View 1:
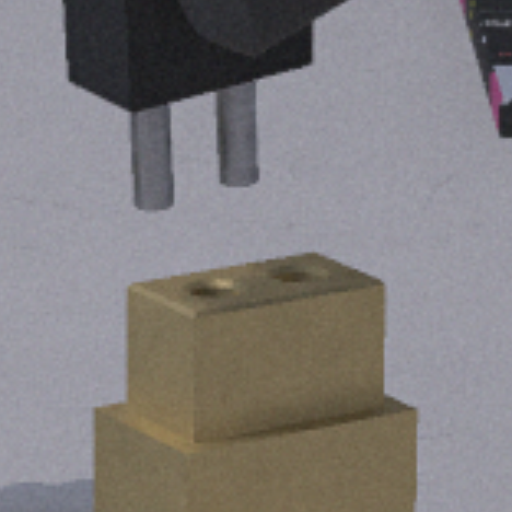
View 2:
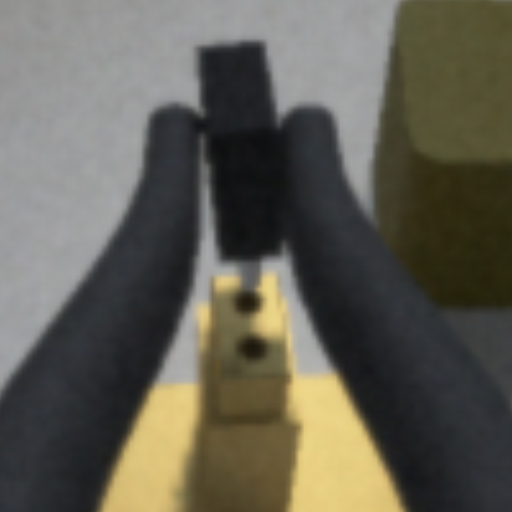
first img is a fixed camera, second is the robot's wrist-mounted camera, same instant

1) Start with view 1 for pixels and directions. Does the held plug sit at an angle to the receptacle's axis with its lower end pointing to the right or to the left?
Right
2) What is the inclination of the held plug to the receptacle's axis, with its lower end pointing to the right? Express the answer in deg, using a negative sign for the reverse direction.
+2.6
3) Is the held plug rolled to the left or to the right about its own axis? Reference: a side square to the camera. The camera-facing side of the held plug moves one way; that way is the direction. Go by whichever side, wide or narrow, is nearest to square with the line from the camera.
Right
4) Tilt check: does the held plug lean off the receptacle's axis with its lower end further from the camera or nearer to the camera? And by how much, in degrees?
Further, 5.9 degrees
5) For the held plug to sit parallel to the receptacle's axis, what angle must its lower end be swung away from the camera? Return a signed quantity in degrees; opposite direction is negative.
-5.9
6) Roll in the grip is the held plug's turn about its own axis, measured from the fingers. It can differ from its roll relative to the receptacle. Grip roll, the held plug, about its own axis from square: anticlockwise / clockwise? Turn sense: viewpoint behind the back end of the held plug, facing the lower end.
Anticlockwise
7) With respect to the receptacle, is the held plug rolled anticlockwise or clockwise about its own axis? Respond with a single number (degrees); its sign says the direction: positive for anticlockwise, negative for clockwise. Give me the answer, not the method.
+1.2
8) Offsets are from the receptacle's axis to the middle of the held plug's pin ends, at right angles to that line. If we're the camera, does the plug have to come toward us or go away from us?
away from us
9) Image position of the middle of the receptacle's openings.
(256, 281)
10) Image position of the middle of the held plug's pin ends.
(196, 192)
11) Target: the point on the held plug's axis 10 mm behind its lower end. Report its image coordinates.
(191, 70)
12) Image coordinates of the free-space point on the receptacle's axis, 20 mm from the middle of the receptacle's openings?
(258, 33)
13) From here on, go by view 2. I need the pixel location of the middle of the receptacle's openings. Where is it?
(250, 324)
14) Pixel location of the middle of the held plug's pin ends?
(247, 261)
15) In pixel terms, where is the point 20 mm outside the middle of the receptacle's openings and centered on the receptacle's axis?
(254, 244)
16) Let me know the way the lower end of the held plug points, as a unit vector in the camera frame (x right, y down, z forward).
[0.04, 0.73, 0.68]
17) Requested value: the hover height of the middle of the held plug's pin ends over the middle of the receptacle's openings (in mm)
8.1 mm
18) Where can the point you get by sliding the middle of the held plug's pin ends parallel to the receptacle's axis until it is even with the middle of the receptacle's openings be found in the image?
(246, 292)
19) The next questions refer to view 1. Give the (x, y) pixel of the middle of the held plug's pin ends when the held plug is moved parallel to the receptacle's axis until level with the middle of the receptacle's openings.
(196, 291)
